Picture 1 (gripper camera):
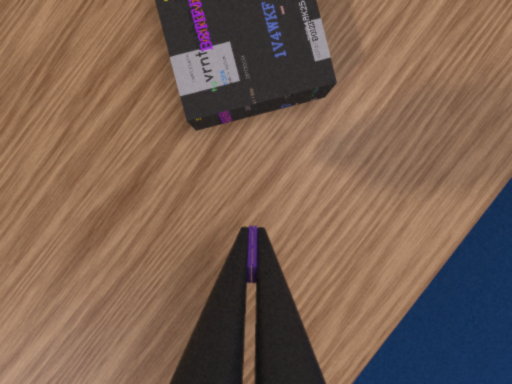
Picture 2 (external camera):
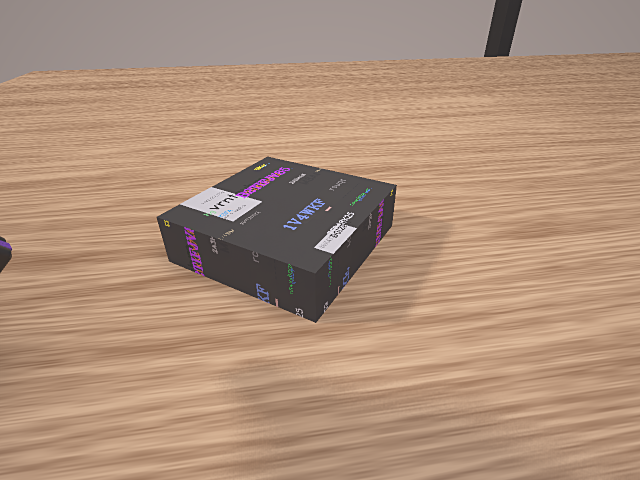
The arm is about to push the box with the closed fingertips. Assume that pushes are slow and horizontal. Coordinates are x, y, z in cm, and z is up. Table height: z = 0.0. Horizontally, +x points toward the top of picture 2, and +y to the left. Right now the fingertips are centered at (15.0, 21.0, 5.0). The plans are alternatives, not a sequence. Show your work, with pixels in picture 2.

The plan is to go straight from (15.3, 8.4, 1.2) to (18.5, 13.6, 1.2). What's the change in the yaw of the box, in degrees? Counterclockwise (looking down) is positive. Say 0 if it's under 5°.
Center of mass: (286, 221)
Path: (424, 342) to (279, 284)
Looking along the push, its line passes 4.2 cm left of the center of mass.
Pushing on the left turns it clockwise.
Answer: -17

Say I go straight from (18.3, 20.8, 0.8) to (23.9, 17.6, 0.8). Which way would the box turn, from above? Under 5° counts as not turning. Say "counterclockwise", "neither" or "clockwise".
Center of mass: (286, 221)
Path: (108, 295) to (216, 224)
Looking along the push, its line passes 3.6 cm left of the center of mass.
Pushing on the left turns it clockwise.
Answer: clockwise
